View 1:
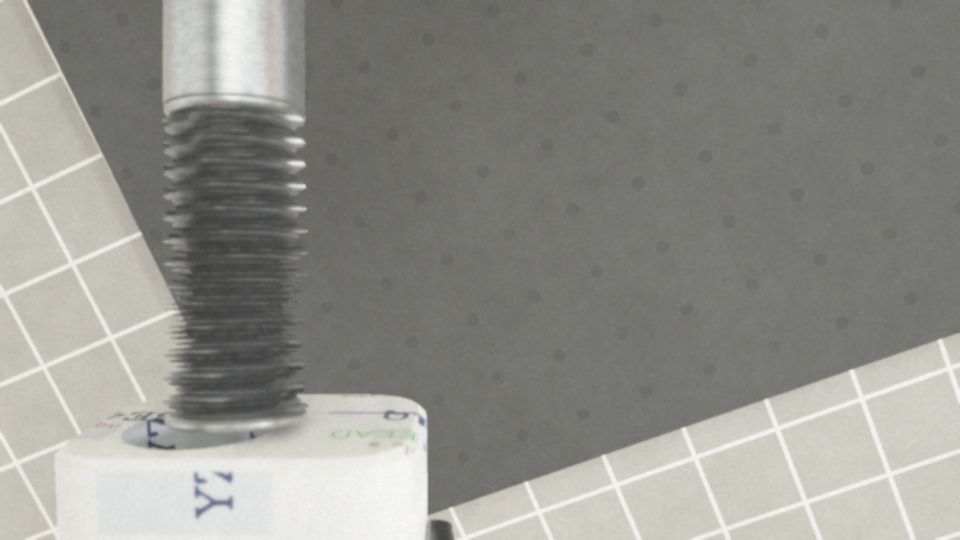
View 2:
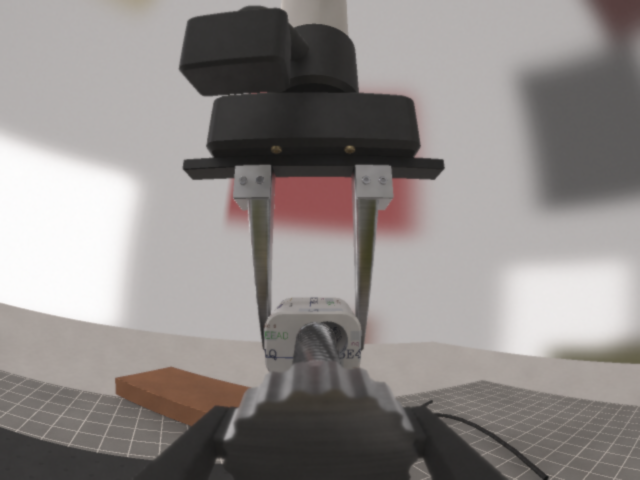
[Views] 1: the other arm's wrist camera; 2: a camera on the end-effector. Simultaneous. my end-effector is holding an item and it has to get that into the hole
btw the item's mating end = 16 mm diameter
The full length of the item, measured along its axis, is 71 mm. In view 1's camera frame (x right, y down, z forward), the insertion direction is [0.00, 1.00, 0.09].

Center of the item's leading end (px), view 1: [237, 422]
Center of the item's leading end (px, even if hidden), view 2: [315, 340]
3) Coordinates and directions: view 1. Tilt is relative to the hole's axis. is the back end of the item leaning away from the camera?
yes
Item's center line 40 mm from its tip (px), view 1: [235, 71]
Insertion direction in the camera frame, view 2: [-0.01, 0.05, 1.00]
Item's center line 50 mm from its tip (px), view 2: [318, 411]
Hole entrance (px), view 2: [327, 341]
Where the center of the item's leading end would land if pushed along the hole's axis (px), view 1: [237, 430]
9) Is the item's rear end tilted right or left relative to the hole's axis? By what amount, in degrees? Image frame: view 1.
Right, 1.3°
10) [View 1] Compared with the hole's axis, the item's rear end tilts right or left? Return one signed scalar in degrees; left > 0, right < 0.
-1.3
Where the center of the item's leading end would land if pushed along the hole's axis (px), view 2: [315, 339]
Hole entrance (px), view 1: [200, 428]
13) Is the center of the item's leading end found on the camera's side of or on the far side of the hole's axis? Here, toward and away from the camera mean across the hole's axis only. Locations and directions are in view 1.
Camera's side
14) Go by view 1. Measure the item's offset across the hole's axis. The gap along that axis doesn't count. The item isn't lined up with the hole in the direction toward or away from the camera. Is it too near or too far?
Too near
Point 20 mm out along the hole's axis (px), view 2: [329, 356]
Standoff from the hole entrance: 1.0 mm
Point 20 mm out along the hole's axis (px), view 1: [194, 253]
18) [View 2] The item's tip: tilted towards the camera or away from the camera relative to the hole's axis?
Towards
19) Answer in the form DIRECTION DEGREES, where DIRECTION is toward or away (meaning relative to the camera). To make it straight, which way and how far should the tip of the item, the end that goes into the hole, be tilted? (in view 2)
away 6.8
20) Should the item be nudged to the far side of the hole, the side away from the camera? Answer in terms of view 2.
Yes
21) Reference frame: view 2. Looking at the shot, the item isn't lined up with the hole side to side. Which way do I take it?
Right
